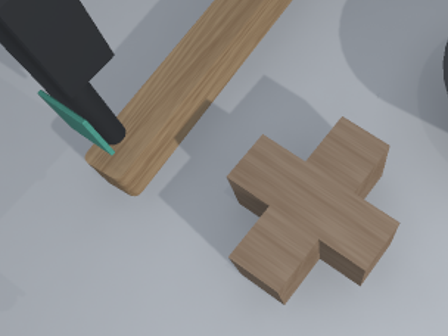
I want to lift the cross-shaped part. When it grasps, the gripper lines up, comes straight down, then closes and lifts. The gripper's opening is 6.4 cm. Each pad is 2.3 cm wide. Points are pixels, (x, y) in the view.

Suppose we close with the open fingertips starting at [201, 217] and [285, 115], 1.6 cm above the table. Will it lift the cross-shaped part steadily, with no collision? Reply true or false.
true
